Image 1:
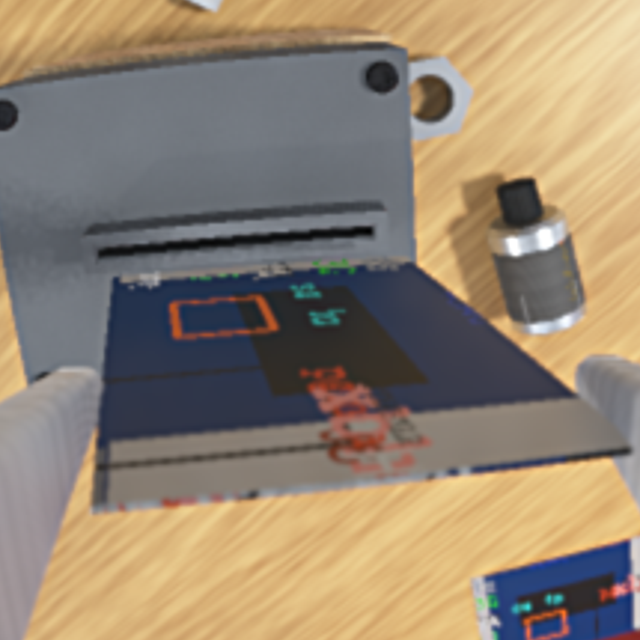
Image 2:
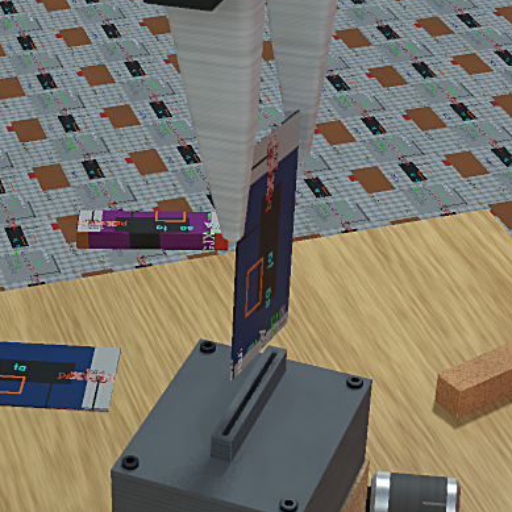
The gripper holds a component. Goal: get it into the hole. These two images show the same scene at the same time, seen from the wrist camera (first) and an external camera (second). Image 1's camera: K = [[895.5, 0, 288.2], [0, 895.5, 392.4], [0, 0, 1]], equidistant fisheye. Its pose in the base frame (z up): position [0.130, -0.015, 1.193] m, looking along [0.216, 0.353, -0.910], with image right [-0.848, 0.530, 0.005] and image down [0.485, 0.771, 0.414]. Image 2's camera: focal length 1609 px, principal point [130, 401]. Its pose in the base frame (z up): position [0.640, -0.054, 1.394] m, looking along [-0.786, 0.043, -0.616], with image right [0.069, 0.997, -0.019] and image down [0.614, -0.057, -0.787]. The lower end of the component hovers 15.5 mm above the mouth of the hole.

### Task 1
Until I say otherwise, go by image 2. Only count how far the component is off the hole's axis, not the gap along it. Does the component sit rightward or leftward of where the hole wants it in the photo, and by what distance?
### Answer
Rightward, 3 mm

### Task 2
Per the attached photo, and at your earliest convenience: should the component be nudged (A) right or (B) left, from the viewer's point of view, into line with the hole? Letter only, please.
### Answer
B

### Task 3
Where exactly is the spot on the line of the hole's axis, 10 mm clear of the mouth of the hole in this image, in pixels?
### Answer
[251, 370]

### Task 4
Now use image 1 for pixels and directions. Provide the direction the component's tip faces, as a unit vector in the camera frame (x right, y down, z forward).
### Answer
[-0.16, -0.36, 0.92]

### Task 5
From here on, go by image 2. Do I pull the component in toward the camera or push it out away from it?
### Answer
Pull it in toward the camera, 5 mm.

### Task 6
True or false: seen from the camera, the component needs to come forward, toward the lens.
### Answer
True

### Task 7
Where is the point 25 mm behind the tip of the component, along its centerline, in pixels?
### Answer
[263, 289]

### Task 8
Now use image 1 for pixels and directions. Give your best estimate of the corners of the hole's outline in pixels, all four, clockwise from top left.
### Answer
[97, 249], [371, 226], [372, 237], [99, 259]

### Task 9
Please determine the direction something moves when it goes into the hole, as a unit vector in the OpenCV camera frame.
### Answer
[-0.01, -0.41, 0.91]

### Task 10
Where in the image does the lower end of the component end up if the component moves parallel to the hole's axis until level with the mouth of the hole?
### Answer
[263, 245]

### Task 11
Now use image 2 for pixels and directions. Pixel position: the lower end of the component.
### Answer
[259, 350]

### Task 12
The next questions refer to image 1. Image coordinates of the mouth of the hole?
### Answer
[233, 242]

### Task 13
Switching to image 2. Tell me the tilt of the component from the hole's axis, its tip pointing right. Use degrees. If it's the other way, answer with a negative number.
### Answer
-0.8

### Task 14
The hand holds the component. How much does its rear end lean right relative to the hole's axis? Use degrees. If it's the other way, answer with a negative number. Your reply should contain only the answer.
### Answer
0.8

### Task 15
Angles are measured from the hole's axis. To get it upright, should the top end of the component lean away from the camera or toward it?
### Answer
toward

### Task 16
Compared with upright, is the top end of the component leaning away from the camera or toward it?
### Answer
away

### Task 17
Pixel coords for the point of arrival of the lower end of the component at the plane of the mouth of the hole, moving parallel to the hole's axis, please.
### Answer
[258, 383]

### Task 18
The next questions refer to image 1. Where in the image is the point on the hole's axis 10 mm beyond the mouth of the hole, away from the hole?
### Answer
[230, 255]

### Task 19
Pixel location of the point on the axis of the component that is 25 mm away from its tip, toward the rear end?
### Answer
[283, 303]

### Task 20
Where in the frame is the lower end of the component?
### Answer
[262, 267]

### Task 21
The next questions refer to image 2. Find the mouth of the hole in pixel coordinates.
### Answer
[250, 391]

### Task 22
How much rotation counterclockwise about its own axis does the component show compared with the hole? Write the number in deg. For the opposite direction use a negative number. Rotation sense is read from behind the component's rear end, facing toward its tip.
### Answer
-2.8

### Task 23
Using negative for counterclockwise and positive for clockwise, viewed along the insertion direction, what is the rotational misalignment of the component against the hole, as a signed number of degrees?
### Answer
+2.8°
